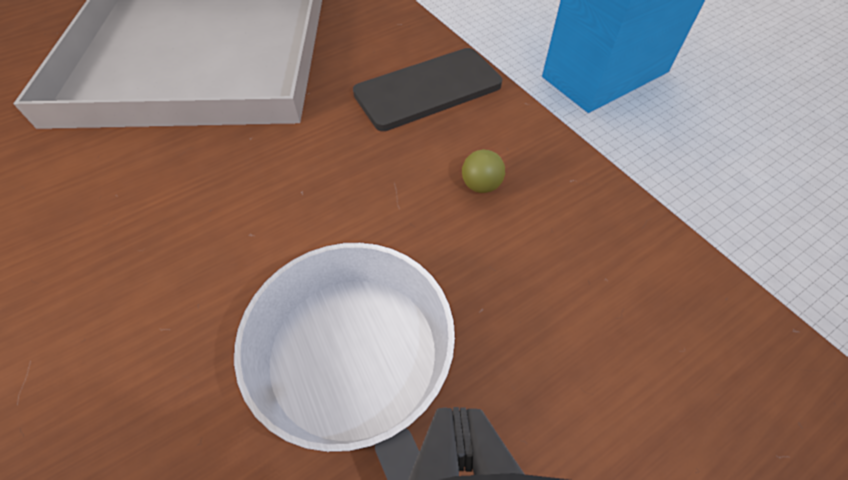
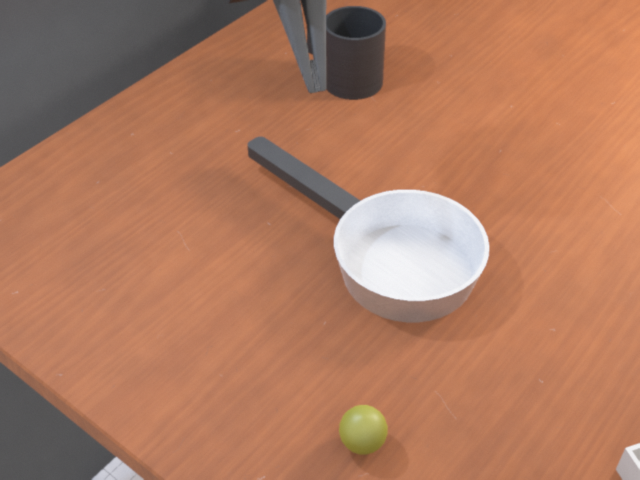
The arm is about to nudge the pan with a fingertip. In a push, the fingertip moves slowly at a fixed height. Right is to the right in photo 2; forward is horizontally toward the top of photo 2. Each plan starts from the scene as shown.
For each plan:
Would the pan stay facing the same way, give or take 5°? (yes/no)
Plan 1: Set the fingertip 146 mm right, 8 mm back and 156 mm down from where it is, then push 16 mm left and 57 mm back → no
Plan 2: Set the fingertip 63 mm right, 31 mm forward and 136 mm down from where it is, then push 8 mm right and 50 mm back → yes
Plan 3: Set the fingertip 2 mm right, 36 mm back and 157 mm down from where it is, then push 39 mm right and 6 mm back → yes
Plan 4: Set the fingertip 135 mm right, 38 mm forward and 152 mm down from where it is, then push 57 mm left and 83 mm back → yes
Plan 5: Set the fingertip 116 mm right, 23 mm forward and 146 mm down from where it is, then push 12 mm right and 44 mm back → no
